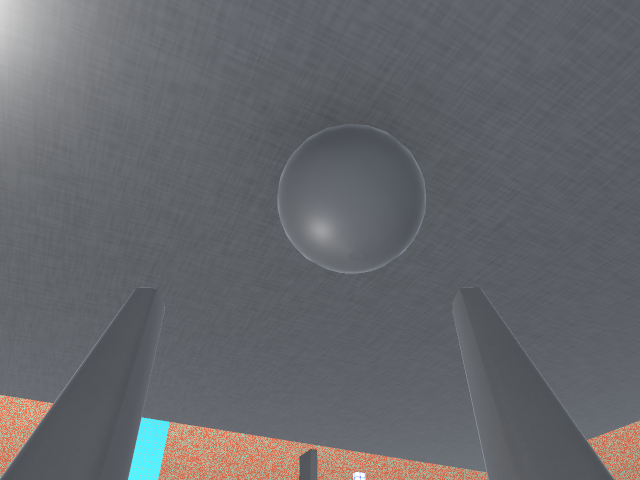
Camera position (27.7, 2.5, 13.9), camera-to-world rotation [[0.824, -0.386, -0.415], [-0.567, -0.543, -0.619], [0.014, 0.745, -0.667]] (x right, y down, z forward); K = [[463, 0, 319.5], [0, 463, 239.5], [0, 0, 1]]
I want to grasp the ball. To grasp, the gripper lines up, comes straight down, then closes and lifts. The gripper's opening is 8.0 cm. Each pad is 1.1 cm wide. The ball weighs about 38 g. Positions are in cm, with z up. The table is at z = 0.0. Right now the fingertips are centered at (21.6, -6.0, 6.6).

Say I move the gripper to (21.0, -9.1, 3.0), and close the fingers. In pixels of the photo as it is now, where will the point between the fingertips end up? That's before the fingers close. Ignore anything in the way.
(344, 261)

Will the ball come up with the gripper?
No

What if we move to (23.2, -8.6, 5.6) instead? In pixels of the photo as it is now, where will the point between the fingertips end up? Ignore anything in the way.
(401, 293)

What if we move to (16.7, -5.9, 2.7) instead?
(199, 253)
